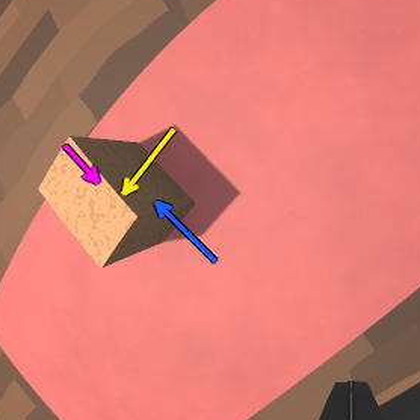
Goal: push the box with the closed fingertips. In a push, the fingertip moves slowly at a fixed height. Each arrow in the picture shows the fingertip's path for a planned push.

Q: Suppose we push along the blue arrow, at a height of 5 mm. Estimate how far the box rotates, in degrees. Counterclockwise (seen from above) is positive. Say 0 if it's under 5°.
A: 0
